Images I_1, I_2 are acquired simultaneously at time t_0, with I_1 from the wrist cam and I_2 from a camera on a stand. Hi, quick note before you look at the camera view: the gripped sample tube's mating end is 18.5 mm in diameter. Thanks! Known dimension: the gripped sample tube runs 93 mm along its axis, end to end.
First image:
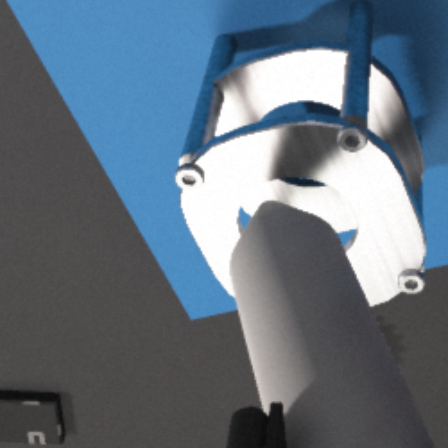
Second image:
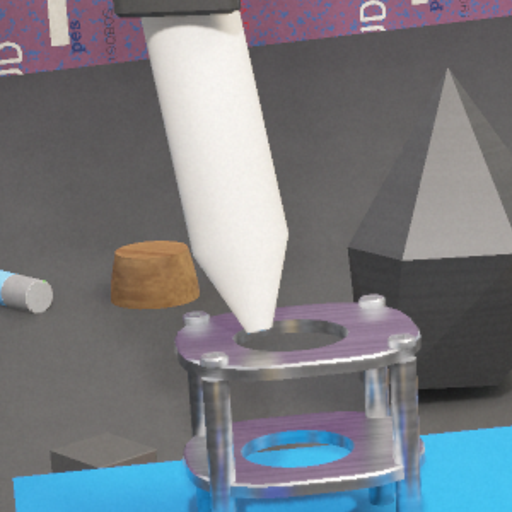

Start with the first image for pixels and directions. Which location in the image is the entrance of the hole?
[297, 224]

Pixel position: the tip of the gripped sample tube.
[269, 211]

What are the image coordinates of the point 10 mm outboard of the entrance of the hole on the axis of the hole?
[292, 264]

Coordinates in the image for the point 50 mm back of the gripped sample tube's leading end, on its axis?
[333, 394]

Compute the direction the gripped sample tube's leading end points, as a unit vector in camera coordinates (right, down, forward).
[-0.29, -0.31, 0.90]

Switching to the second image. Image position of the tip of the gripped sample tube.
[259, 330]

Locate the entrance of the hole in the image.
[290, 335]

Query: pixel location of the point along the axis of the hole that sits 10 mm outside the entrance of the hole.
[287, 284]

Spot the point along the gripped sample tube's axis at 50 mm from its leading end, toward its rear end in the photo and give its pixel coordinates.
[202, 73]

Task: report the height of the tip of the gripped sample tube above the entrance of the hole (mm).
2 mm

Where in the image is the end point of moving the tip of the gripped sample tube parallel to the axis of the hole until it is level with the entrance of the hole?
[260, 342]

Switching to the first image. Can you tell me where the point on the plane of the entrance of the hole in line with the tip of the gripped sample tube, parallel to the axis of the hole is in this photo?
[270, 202]

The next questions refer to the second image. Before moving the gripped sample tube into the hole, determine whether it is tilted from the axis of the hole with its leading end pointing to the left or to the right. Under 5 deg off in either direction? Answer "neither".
Right

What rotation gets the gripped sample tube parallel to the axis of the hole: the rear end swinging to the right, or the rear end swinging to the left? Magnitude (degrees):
Right, 9 deg

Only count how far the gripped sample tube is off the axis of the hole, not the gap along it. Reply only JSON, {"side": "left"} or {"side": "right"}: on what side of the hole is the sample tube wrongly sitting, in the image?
{"side": "left"}

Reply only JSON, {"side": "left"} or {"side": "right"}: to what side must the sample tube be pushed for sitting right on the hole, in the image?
{"side": "right"}

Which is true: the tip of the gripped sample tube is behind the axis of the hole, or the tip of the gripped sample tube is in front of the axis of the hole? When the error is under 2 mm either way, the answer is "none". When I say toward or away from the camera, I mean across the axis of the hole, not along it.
In front

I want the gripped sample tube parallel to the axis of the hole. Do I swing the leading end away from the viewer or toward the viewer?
Away
